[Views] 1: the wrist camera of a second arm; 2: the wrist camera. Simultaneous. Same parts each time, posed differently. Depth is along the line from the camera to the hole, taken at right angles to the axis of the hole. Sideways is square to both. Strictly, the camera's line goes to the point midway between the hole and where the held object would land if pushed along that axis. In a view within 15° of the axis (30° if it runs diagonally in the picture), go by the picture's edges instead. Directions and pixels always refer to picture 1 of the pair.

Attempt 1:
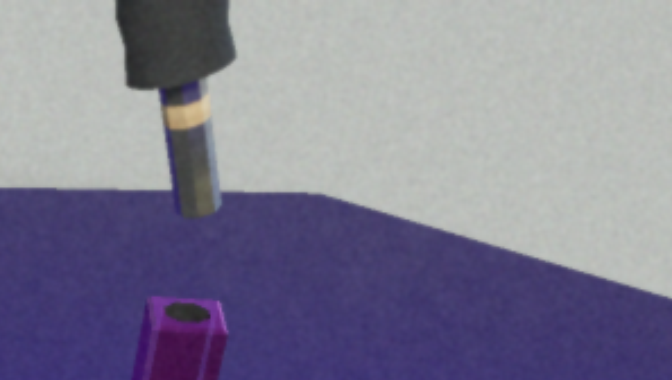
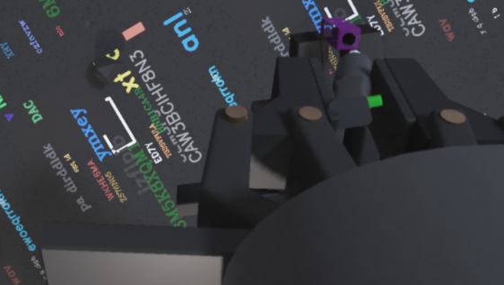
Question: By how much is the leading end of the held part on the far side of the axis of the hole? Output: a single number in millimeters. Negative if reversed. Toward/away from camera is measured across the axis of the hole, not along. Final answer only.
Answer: -3.2
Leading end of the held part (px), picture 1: (198, 209)
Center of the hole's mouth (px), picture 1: (187, 312)
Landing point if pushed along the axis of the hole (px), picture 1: (174, 325)
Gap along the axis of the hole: 11.6 mm

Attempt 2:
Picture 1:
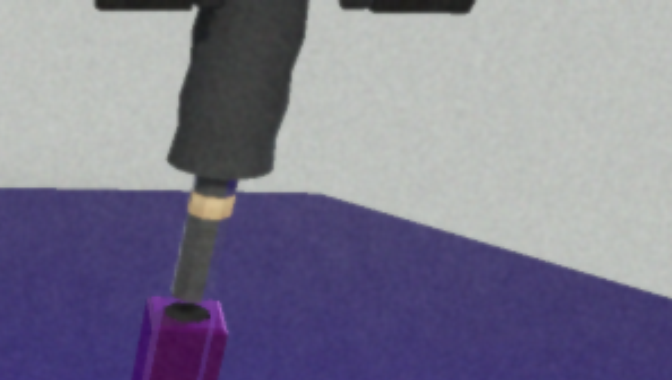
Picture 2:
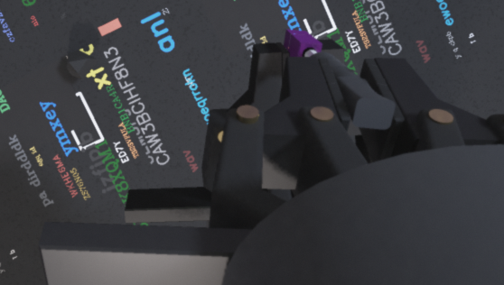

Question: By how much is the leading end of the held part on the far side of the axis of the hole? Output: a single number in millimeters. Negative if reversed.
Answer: -0.1
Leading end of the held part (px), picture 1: (190, 294)
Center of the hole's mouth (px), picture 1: (187, 312)
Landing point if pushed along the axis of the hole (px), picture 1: (187, 312)
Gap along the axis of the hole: 1.9 mm

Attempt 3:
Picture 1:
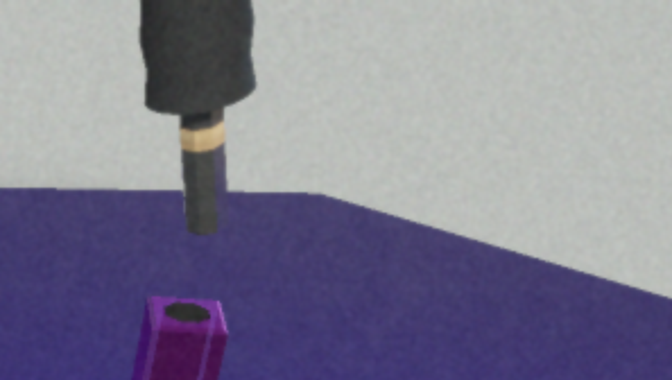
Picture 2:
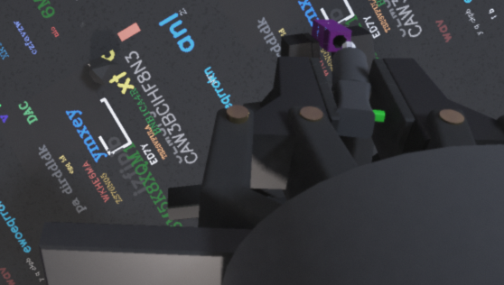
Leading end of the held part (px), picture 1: (207, 225)
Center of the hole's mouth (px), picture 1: (187, 312)
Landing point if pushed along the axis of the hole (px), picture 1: (188, 312)
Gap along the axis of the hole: 9.0 mm
